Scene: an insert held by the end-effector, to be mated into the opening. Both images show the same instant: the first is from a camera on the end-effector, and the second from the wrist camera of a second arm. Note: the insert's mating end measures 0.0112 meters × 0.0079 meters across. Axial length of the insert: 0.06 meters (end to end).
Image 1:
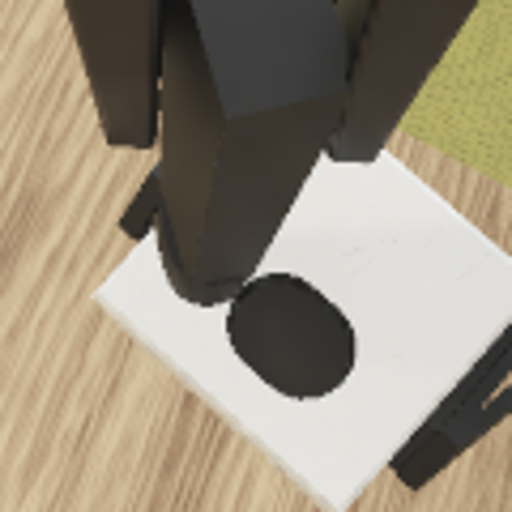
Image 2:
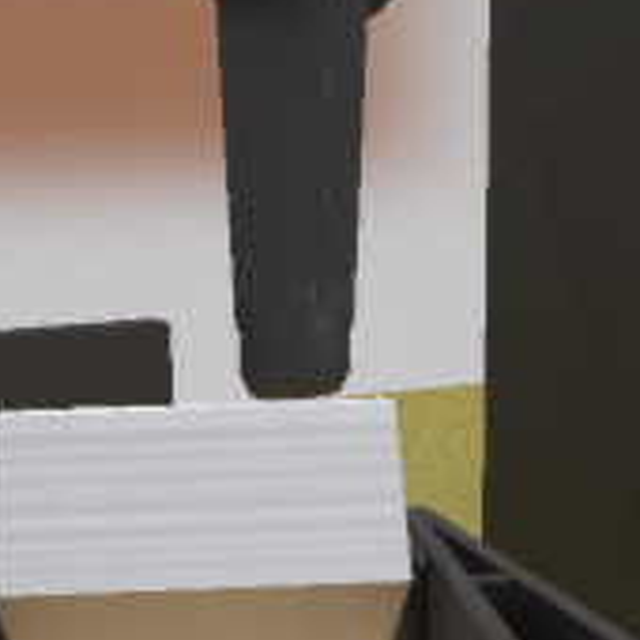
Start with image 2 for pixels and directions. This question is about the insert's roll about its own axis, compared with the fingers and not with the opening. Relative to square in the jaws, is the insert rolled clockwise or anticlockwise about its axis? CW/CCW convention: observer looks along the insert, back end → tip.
Anticlockwise
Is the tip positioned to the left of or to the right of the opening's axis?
Right
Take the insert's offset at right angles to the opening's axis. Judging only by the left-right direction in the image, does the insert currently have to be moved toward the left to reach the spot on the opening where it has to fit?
Yes
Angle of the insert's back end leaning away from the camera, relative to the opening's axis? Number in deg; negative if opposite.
-10.1
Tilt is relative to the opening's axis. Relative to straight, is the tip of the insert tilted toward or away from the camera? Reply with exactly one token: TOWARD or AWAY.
AWAY
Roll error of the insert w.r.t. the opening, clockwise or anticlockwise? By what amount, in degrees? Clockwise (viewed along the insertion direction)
Clockwise, 32.7°
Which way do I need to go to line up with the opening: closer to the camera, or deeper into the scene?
Closer to the camera.
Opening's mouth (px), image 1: (291, 336)
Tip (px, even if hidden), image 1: (200, 254)
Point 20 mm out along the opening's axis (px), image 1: (297, 316)
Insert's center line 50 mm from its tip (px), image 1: (248, 55)
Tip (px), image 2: (295, 390)
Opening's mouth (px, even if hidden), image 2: (185, 498)
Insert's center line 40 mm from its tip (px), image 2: (292, 14)
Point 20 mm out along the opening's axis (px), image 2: (178, 310)
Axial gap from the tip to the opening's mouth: 11 mm
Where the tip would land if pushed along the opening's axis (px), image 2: (302, 498)
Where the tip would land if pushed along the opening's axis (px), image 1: (202, 268)
